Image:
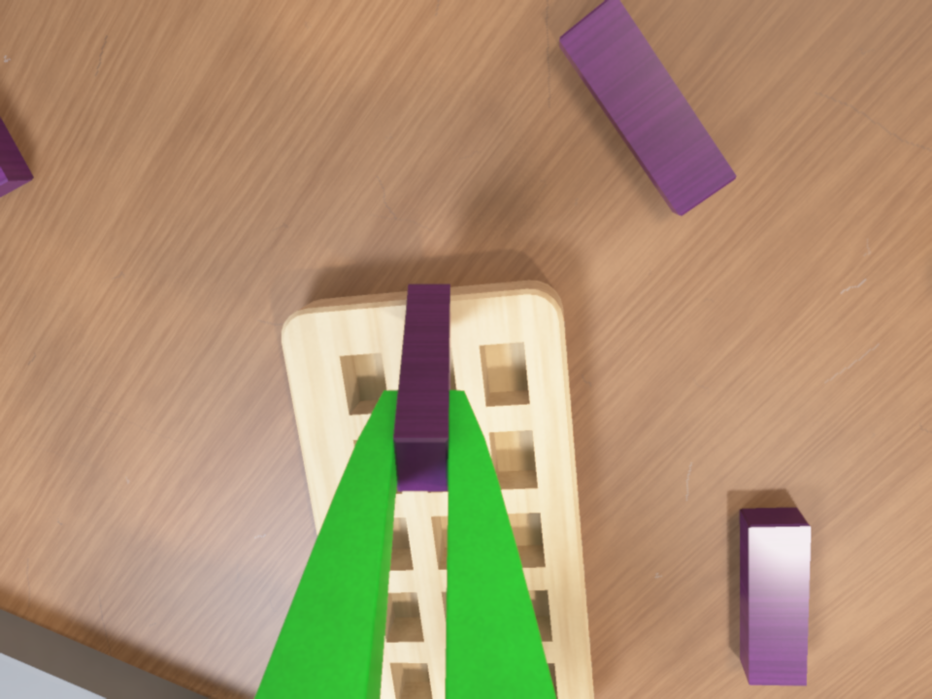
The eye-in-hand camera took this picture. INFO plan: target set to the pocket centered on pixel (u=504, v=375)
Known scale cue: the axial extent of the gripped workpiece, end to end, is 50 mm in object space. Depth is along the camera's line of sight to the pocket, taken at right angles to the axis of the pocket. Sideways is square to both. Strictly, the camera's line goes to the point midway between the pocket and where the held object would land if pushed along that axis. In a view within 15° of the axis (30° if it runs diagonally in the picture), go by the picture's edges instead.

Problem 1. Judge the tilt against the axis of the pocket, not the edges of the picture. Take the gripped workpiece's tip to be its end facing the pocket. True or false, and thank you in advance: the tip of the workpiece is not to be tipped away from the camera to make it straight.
False

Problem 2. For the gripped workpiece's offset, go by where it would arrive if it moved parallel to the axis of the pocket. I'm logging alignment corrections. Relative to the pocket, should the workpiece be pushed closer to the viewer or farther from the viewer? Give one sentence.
It should be pushed farther from the viewer.

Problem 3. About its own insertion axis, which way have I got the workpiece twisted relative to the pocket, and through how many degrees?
Clockwise, through 8.4 degrees.

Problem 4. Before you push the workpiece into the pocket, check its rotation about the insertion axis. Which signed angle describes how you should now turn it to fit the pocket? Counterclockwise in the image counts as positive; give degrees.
+8.4°

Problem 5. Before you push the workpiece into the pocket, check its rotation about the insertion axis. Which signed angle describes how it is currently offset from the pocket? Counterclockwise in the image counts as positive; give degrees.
-8.4°

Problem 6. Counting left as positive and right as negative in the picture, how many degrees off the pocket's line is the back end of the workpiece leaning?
-16.5°

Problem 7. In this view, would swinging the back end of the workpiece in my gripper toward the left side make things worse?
No

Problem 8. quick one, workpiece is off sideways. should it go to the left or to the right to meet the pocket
to the right

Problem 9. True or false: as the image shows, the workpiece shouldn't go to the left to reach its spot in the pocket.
True

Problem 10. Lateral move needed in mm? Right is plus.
23.7 mm
